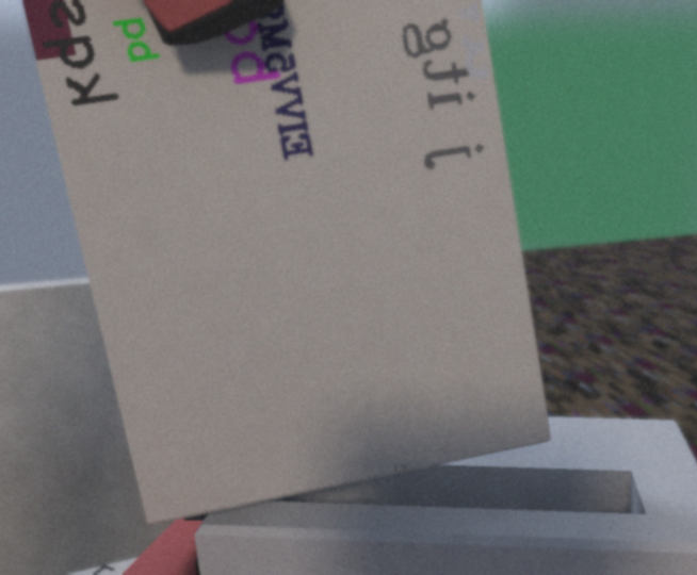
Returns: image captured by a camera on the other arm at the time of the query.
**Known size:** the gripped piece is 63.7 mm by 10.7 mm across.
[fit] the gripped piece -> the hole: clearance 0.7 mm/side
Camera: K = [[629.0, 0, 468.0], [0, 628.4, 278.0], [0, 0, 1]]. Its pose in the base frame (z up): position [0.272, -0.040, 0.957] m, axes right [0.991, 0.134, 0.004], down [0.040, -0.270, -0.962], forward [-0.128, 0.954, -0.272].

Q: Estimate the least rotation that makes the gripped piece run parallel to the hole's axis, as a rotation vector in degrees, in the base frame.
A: [9, 11, 0]

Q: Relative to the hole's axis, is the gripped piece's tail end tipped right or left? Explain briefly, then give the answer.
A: Tip at [358, 470]
50 mm back along its center line: [299, 169]
If it were straight, that would be at [341, 166]
The difference has a component of 50.7 px left
At about 6.83 px/mm, that's 50.7 / 6.83 = 7.4 mm
Its tail end leans asin(7.4 / 50) = 9° that way, so its tip points right
Answer: left

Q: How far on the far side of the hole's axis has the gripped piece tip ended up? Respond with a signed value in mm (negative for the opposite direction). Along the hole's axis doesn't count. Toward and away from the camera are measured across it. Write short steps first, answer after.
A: Tip at [358, 470], hole at [450, 485]
Gap along the axis ≈ 5.9 mm
Pushed straight in, it lands at [360, 500]
Its miss has a component of 9.2 px to the near side
Scale that way ≈ 3.63 px/mm
Offset = 9.2 / 3.63 = 2.5 mm
Answer: -2.5

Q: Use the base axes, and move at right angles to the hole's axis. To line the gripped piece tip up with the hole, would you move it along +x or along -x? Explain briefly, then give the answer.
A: Move right ≈ 15.6 mm, along [0.97, 0.24, 0.00]
Move to the far side ≈ 2.5 mm, along [-0.24, 0.97, 0.03]
x: 15.6 × 0.97 + 2.5 × -0.24 = 14.5 mm
Answer: +x

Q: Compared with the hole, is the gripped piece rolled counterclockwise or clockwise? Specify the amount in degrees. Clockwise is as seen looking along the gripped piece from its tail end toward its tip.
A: 10° counterclockwise

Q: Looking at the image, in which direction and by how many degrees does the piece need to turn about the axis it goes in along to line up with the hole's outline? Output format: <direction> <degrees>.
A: clockwise 10

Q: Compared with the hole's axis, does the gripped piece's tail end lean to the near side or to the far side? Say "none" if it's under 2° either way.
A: far side

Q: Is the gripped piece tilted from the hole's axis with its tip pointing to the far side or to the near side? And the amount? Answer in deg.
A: 12° to the near side

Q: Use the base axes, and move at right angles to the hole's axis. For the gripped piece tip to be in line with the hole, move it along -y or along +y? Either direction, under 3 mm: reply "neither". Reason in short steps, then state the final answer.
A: Move right ≈ 15.6 mm, along [0.97, 0.24, 0.00]
Move to the far side ≈ 2.5 mm, along [-0.24, 0.97, 0.03]
y: 15.6 × 0.24 + 2.5 × 0.97 = 6.2 mm
Answer: +y

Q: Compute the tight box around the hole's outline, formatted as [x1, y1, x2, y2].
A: [255, 459, 646, 514]

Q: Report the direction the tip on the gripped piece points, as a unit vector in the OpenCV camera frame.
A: [0.17, 0.98, 0.12]

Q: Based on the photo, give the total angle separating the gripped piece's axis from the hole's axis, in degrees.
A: 15
